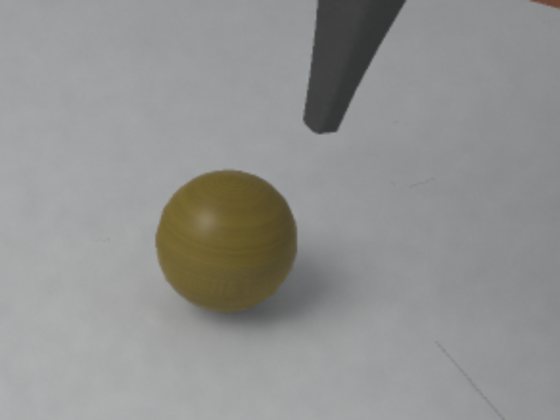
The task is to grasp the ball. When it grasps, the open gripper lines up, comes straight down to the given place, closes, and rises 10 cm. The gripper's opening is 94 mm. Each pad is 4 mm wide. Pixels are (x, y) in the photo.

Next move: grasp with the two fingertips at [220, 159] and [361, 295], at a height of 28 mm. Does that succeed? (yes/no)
no
